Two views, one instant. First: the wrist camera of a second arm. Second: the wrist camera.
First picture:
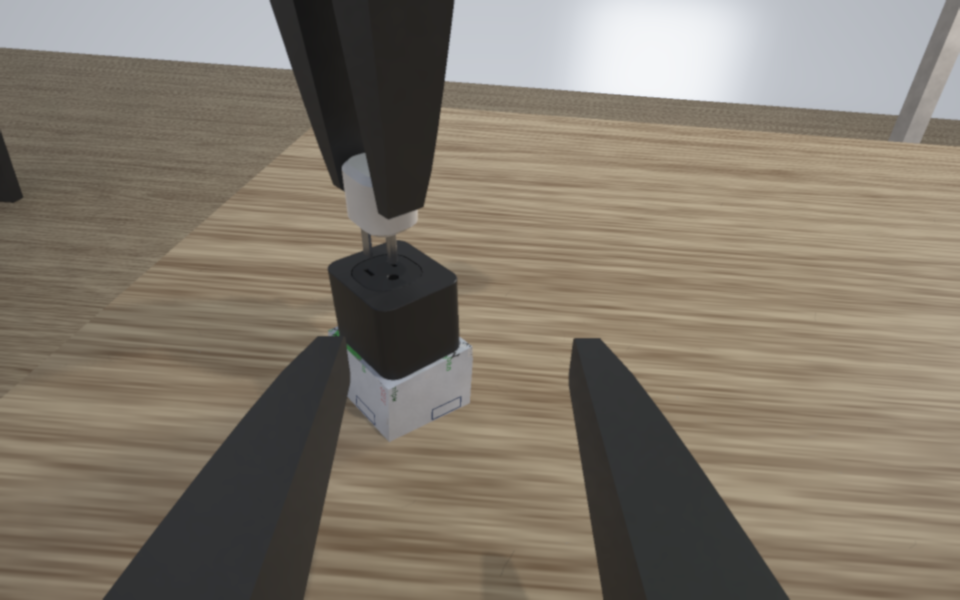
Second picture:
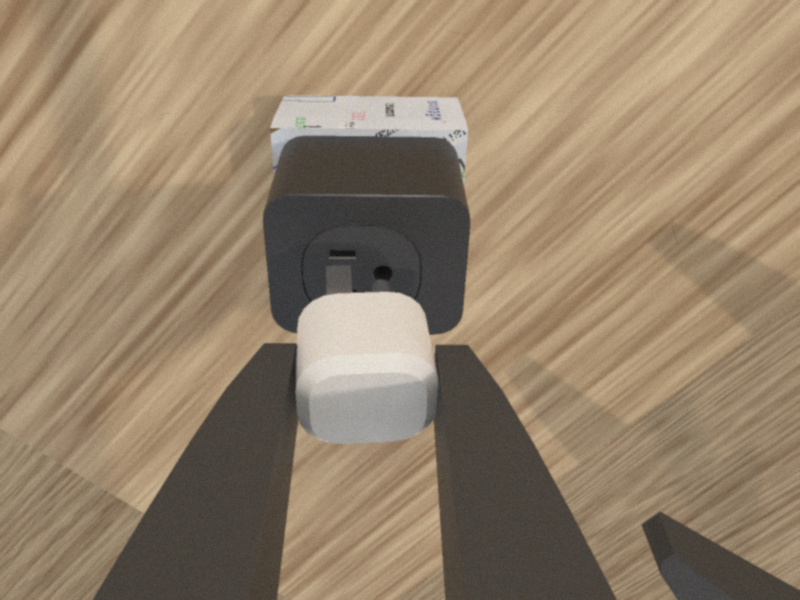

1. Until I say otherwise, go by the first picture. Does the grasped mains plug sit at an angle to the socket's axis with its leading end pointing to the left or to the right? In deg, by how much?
1° left

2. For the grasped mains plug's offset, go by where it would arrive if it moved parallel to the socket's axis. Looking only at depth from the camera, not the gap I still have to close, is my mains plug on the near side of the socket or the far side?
It's on the far side.

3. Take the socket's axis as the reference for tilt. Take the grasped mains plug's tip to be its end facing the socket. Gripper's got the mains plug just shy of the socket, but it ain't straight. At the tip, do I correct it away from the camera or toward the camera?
Toward

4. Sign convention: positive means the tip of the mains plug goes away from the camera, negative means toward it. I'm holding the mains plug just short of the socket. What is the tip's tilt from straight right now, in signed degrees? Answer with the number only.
4

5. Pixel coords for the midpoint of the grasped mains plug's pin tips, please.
[385, 256]

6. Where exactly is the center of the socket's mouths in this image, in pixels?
[386, 271]

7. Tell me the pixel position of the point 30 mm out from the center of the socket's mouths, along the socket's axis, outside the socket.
[380, 214]

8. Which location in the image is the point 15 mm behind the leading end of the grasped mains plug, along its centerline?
[383, 229]

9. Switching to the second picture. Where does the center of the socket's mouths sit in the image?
[361, 274]

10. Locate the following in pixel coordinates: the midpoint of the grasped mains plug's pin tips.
[358, 286]

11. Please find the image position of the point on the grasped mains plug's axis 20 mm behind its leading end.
[362, 332]

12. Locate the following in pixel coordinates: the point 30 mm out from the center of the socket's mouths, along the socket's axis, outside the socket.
[358, 341]

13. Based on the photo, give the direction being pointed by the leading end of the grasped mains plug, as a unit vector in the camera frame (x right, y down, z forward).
[-0.08, -0.57, 0.82]

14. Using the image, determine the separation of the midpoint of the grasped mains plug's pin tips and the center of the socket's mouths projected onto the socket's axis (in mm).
8

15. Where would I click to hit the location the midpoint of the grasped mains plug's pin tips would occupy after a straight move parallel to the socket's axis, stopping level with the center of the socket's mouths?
[358, 271]

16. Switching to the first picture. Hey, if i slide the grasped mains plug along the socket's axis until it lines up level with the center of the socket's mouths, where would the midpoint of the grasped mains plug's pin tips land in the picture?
[387, 270]
